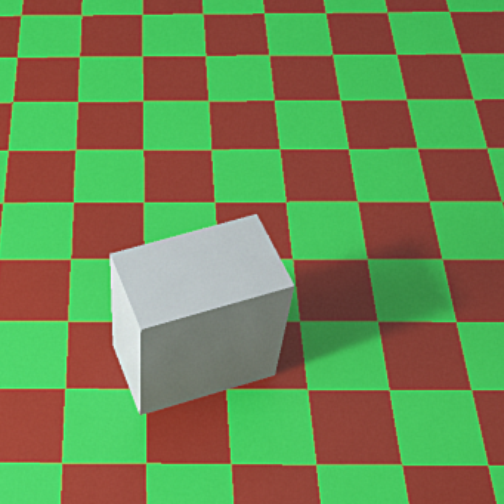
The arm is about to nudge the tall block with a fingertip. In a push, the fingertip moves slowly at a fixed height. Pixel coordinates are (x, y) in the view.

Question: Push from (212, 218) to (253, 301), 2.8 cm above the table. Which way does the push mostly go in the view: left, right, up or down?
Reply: down

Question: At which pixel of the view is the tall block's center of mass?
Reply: (196, 317)

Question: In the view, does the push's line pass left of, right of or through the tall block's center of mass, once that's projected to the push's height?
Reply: Right of it

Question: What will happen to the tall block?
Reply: It slides, and turns clockwise by about 35° (seen from above).
